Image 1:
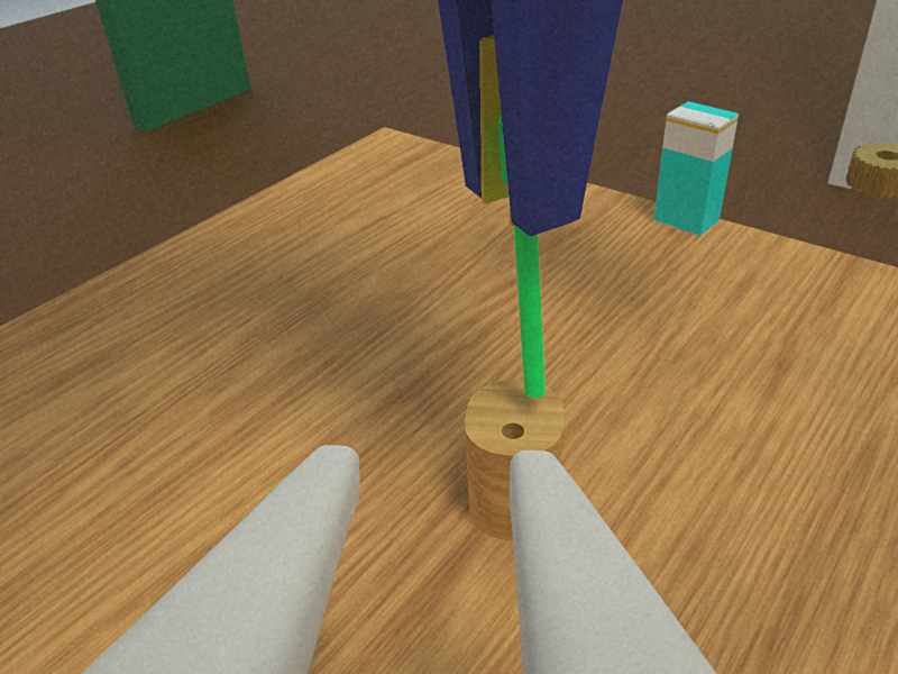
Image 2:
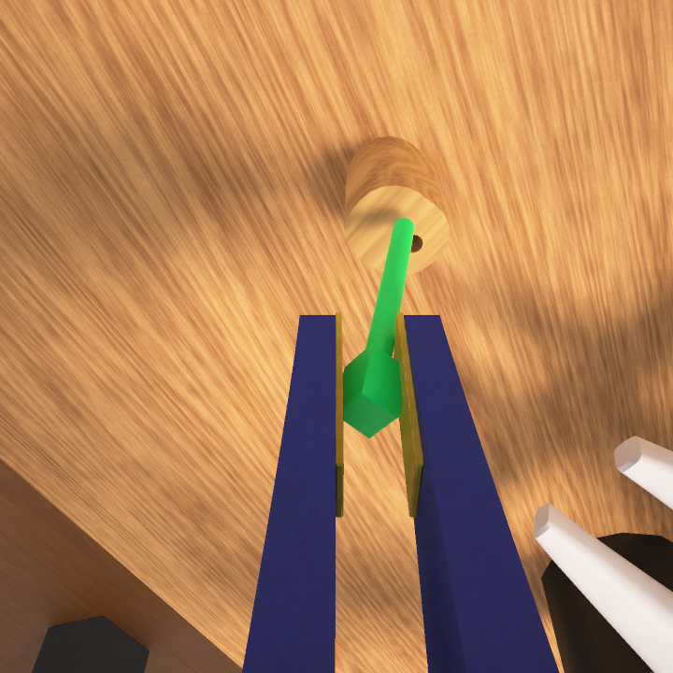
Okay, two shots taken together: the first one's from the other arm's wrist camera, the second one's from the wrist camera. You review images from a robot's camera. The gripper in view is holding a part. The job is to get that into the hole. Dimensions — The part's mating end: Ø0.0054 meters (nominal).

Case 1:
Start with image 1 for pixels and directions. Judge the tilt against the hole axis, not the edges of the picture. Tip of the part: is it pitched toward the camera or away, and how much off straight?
Toward, 8°
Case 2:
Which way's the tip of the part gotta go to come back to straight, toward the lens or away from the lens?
Away
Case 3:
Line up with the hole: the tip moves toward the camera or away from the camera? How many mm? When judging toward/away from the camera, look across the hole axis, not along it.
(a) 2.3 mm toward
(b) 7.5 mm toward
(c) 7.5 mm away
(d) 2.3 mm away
b
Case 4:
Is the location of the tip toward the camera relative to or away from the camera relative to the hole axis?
away
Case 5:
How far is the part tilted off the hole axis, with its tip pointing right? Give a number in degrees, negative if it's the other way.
+4
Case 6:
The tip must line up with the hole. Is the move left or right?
left
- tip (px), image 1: [535, 393]
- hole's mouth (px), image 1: [513, 430]
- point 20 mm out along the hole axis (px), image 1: [513, 369]
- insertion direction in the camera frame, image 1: [0.05, 0.79, 0.61]
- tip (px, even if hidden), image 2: [404, 226]
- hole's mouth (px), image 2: [412, 243]
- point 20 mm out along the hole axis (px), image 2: [418, 285]
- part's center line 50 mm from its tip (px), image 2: [380, 346]
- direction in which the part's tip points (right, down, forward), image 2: [0.18, -0.60, 0.78]
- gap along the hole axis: 6.1 mm
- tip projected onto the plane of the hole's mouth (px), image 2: [402, 215]
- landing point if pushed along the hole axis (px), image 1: [534, 411]
